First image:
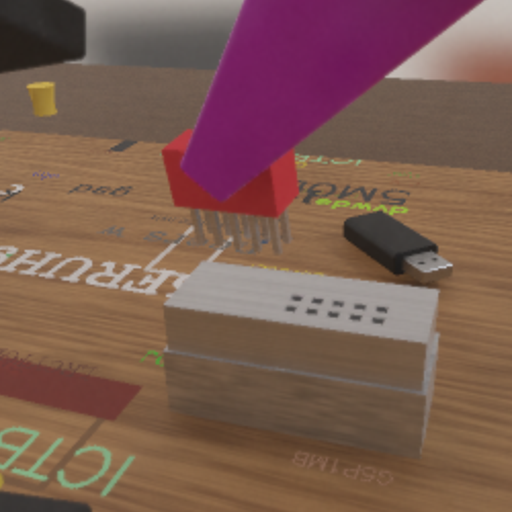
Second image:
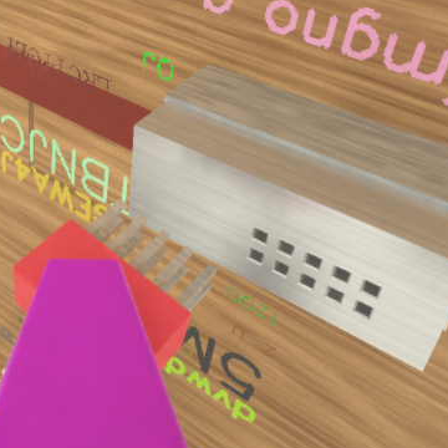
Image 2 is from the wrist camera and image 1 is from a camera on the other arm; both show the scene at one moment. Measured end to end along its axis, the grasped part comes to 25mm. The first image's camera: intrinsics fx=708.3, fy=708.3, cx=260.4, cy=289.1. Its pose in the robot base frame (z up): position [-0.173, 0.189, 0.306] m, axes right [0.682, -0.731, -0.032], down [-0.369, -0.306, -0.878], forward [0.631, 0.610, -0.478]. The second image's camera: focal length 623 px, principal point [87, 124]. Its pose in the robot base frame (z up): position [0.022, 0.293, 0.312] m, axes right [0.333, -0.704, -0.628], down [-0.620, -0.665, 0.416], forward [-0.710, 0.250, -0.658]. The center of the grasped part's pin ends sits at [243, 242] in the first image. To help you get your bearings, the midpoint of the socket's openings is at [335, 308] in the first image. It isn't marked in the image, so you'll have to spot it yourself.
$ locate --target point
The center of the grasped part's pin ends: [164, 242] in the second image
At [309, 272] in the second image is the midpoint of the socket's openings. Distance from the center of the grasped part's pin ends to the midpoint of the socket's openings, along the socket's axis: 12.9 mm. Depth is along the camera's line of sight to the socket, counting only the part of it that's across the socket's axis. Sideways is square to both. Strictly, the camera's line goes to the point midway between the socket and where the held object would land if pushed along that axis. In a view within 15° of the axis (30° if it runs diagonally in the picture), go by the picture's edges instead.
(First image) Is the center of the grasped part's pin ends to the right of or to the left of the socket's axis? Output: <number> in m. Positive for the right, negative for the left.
-0.0211

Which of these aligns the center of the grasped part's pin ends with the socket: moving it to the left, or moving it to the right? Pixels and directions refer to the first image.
Right

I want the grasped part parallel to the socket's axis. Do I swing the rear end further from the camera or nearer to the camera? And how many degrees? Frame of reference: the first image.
Further, 6 degrees

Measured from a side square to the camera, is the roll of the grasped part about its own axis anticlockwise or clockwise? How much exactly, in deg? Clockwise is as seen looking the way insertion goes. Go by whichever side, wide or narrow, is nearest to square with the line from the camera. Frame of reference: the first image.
Clockwise, 33 degrees

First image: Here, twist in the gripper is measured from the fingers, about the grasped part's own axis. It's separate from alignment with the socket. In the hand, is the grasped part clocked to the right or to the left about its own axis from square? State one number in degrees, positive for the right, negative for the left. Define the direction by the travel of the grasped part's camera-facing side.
-9

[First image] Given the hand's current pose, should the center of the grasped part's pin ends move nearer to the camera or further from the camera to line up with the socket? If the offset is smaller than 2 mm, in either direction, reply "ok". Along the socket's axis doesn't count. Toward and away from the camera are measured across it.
Nearer

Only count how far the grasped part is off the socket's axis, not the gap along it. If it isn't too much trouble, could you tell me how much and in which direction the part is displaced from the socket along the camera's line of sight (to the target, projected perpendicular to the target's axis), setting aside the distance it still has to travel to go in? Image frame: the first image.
9.3 mm away from the camera

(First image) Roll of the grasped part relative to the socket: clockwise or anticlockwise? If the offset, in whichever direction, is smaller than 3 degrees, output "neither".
Clockwise

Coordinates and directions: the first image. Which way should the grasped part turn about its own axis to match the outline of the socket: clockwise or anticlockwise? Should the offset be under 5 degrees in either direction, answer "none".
Anticlockwise

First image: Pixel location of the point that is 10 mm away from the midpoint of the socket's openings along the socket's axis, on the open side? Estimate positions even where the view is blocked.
[336, 269]

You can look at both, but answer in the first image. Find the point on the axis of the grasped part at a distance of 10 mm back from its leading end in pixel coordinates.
[236, 204]

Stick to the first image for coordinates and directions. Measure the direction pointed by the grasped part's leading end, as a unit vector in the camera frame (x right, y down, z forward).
[0.14, 0.82, 0.56]

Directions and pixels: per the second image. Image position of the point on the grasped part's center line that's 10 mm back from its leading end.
[129, 276]

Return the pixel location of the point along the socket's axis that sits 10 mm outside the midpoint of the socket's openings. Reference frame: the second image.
[286, 305]

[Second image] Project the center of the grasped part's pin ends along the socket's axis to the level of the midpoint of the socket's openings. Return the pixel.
[200, 207]

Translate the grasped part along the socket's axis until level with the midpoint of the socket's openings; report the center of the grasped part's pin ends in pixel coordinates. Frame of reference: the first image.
[246, 290]
